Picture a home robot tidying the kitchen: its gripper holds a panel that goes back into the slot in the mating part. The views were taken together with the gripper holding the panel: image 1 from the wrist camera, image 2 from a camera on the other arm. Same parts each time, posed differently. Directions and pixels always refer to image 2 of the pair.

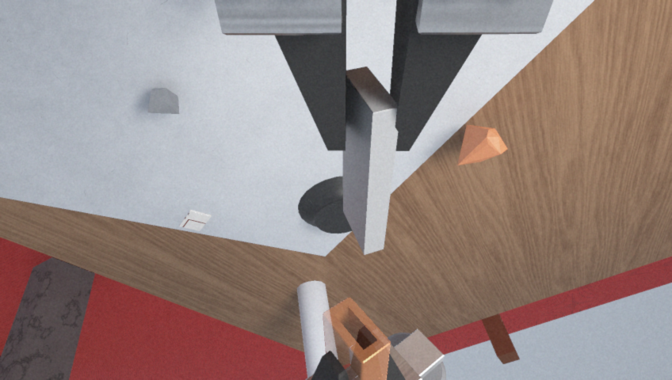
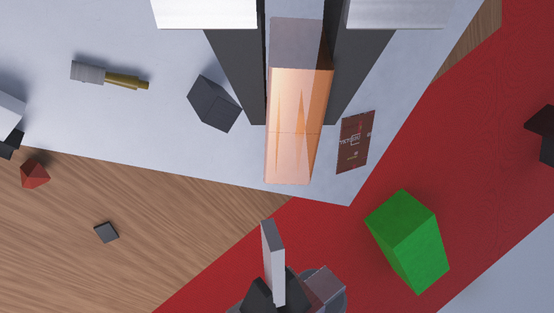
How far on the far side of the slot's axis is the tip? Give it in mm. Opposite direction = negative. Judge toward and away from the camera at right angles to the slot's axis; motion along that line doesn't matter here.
-0.2

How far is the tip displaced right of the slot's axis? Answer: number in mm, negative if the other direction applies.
-2.0
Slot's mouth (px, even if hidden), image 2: (286, 154)

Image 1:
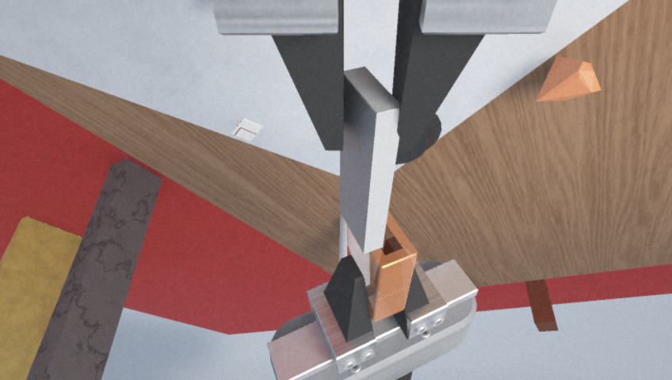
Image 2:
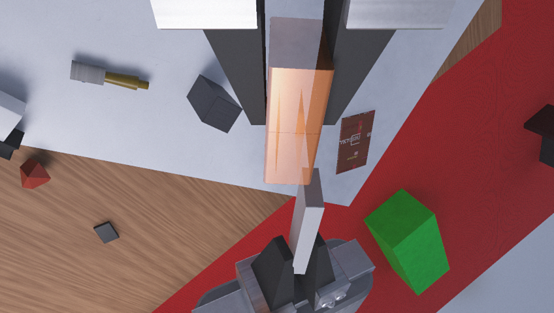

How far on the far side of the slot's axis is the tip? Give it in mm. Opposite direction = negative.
-1.9

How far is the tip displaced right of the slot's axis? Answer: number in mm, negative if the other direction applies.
10.0
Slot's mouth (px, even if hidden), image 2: (286, 154)

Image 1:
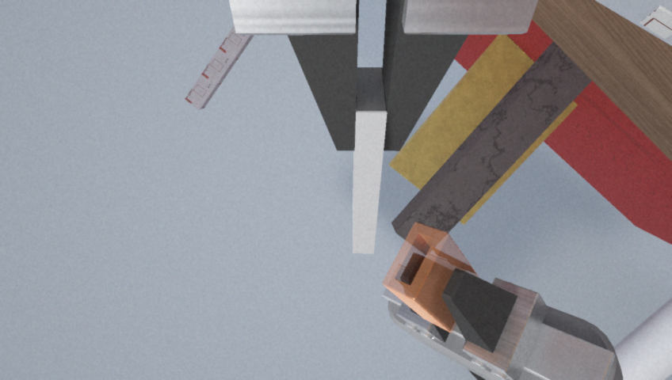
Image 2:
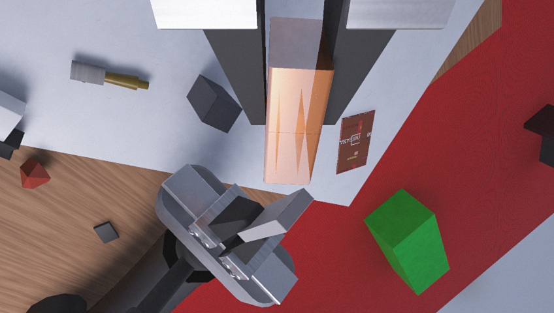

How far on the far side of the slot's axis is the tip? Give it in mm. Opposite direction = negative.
-2.8

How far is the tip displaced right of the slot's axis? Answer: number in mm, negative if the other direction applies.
5.8
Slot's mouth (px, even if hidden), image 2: (286, 154)

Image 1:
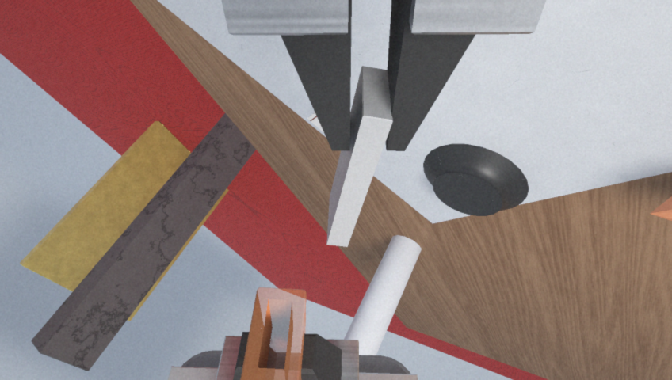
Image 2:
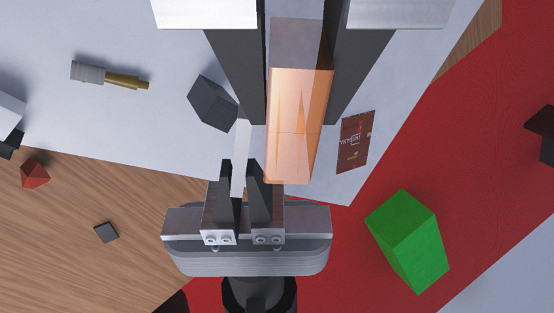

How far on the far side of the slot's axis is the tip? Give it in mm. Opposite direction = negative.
31.5

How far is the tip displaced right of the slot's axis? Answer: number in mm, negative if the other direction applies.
-14.3
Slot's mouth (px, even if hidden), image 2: (286, 154)

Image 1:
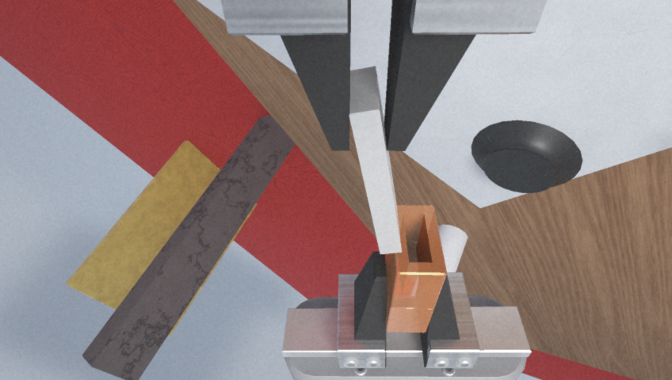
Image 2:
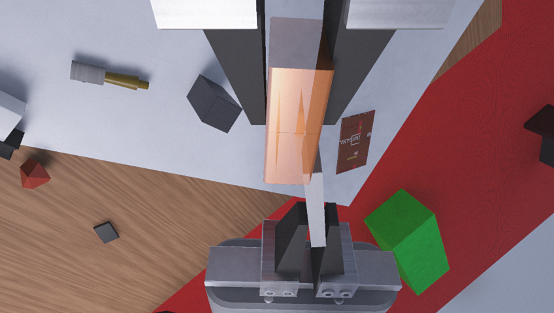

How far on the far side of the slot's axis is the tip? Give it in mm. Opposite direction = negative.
3.1

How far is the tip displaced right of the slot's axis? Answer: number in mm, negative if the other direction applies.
7.5
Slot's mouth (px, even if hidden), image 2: (286, 154)
